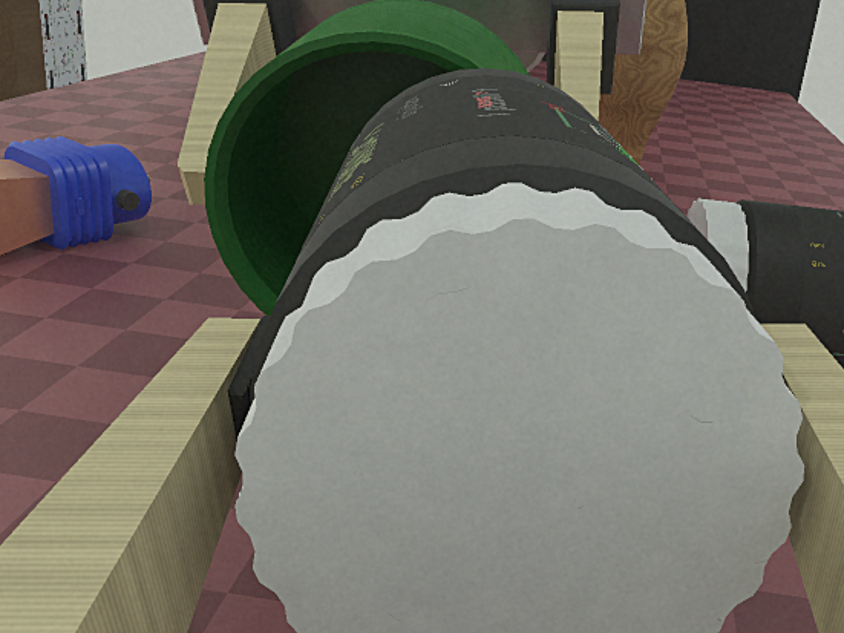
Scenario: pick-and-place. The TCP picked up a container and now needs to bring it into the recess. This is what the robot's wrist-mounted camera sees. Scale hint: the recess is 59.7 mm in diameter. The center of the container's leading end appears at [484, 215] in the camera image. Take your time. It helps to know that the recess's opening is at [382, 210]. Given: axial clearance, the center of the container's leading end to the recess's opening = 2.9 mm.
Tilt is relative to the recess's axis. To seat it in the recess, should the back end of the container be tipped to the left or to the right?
left

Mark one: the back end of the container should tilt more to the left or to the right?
left

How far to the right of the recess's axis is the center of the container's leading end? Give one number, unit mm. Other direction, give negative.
19.0

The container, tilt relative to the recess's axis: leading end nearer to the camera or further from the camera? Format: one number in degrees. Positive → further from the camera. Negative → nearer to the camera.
6

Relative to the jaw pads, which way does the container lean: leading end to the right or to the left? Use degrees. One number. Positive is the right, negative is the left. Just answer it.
-4
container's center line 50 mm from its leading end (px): [500, 314]
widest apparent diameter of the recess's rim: 316 px
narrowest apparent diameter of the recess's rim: 287 px
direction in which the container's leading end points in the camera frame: [-0.11, -0.35, 0.93]
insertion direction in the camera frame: [-0.03, -0.42, 0.91]
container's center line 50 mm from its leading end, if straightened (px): [473, 341]
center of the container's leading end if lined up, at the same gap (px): [380, 216]
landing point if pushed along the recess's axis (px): [485, 209]
